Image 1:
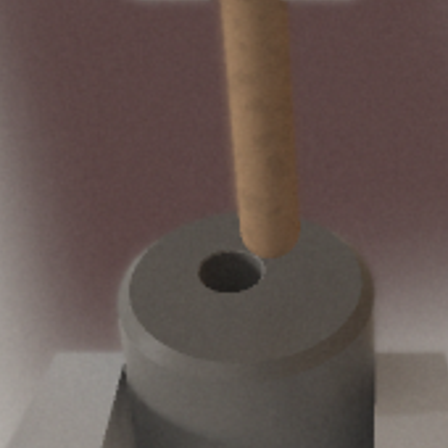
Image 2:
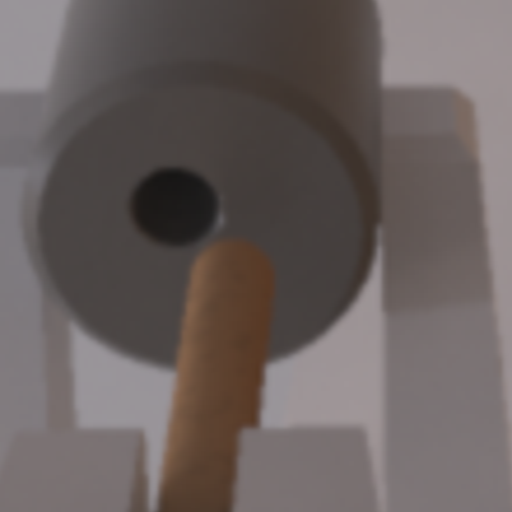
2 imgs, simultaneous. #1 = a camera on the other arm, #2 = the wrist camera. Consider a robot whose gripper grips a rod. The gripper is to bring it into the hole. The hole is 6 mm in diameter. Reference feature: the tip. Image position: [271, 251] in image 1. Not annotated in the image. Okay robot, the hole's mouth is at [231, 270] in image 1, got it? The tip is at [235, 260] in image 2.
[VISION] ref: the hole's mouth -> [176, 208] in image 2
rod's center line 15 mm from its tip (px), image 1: [262, 119]
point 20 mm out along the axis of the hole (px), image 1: [218, 97]
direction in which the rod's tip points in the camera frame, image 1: [0.01, 0.78, 0.62]
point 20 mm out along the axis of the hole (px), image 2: [153, 365]
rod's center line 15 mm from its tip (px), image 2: [220, 380]
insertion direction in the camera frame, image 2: [-0.01, -0.47, 0.88]
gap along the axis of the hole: 0.0039 m
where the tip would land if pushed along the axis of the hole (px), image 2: [238, 231]
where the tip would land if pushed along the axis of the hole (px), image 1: [273, 283]
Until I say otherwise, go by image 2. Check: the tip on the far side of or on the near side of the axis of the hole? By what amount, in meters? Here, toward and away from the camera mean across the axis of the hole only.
0.0012 m to the far side
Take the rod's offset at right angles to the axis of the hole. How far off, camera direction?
1.2 mm too far from the camera.
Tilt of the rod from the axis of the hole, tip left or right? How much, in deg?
1° right
